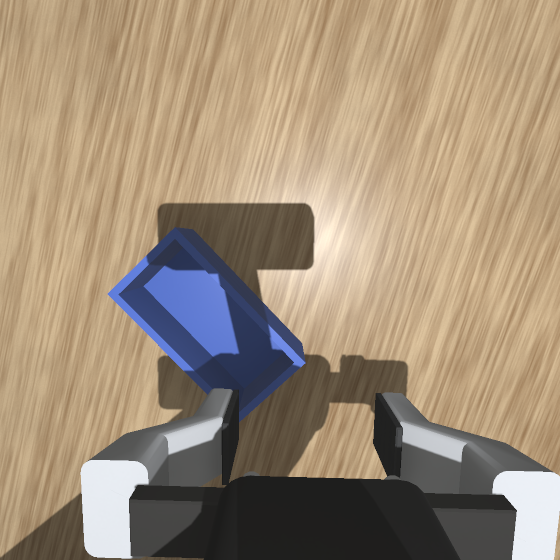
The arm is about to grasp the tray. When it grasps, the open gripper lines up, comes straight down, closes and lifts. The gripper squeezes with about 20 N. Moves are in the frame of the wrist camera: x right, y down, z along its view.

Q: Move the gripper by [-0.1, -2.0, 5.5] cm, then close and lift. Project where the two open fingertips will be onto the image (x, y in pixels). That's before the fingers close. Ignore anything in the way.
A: [249, 341] and [346, 344]

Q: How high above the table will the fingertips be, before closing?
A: 1.1 cm

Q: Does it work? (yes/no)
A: yes
